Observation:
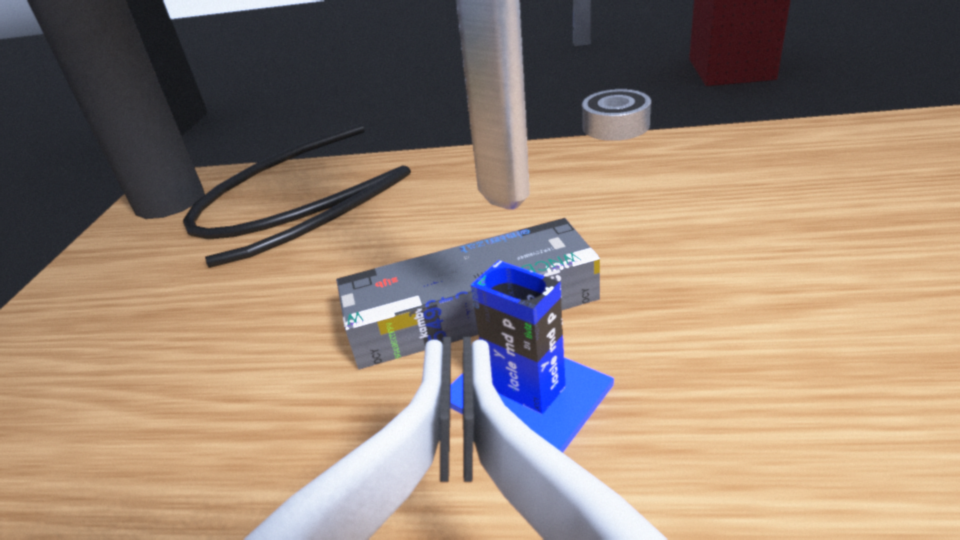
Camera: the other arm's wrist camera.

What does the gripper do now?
Move the grasped handle 5.0 mm towards the camera. Then push it straight in.
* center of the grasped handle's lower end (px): (504, 203)
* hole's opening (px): (514, 283)
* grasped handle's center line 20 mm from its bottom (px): (498, 136)
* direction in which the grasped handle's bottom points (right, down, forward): [0.11, 0.79, 0.60]
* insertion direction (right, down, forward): [0.13, 0.80, 0.59]
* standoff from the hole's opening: 24.5 mm
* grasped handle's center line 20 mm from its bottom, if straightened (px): (497, 136)
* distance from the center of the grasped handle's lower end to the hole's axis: 5.1 mm
